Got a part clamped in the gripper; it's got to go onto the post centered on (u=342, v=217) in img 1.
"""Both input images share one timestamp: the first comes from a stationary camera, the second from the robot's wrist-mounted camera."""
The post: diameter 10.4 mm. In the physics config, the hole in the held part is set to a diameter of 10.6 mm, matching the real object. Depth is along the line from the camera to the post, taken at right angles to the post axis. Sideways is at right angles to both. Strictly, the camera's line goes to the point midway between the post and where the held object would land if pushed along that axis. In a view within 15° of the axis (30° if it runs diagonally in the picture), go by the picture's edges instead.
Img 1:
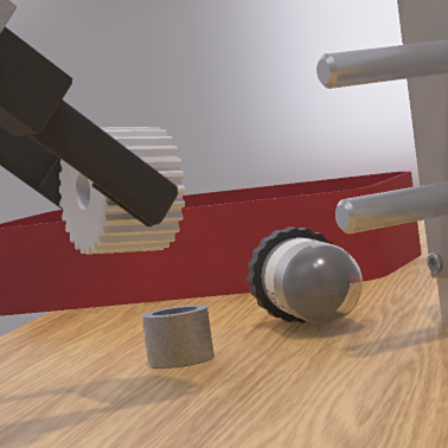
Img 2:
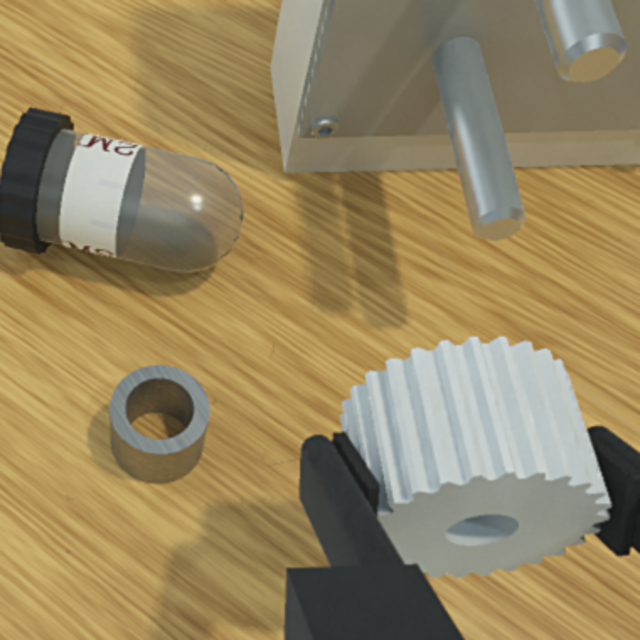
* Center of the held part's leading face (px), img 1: [157, 188]
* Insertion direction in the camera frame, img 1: [0.82, -0.16, 0.54]
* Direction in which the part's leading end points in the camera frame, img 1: [0.84, -0.05, 0.54]
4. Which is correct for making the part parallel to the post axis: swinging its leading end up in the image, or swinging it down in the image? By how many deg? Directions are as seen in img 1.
Up, 6 deg
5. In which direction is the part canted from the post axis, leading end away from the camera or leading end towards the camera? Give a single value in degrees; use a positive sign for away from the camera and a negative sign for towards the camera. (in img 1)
0
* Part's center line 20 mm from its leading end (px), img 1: [93, 190]
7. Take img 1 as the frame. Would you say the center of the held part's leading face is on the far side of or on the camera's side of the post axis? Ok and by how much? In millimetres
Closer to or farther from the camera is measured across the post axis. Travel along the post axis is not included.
Far side, 22.0 mm
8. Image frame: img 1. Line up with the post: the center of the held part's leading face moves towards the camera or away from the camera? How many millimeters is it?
Towards, 22.0 mm
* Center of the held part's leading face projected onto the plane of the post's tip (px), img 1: [294, 166]
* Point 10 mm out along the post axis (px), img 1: [313, 222]
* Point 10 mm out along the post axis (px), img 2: [511, 270]
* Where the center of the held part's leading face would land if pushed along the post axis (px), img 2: [405, 181]
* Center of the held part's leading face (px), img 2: [451, 403]
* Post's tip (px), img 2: [500, 229]
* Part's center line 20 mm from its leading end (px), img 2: [477, 511]
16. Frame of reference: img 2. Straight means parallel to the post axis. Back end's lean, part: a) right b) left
a
